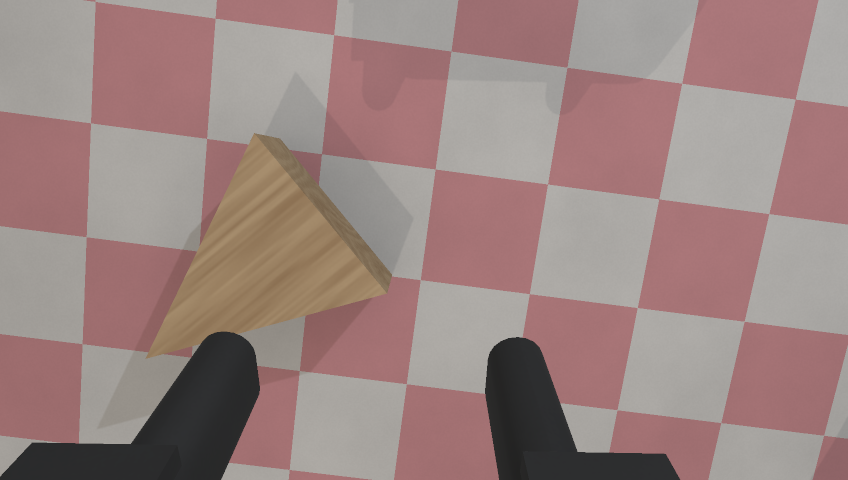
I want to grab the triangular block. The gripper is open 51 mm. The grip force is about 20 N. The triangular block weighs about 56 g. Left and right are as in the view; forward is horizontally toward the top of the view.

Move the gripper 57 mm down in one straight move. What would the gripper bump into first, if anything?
Nothing
